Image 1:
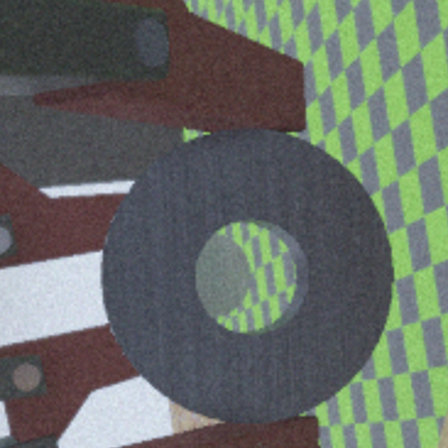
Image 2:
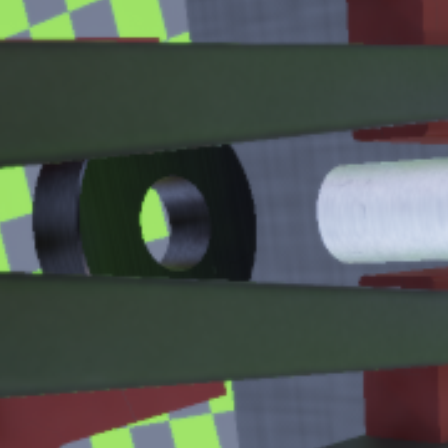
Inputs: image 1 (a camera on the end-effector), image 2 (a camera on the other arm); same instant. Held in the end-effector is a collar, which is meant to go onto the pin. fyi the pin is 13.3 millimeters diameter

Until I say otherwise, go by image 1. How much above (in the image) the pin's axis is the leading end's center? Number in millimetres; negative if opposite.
0.0

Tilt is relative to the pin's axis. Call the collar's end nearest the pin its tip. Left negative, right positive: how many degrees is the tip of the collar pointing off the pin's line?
2°

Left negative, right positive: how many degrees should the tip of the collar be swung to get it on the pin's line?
-2°

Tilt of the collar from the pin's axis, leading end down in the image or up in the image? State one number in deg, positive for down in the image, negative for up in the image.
1

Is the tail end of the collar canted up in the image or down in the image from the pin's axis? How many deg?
up, 1 degree
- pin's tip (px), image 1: (208, 275)
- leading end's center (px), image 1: (242, 277)
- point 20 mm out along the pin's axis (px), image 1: (231, 276)
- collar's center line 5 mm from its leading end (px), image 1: (249, 277)
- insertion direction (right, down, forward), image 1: [-0.26, -0.08, 0.96]
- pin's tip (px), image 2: (348, 214)
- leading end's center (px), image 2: (177, 223)
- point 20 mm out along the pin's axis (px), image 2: (229, 220)
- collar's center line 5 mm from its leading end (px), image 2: (149, 225)
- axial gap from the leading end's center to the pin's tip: 29.2 mm
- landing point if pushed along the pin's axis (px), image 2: (347, 214)
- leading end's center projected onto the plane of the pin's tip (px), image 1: (207, 275)
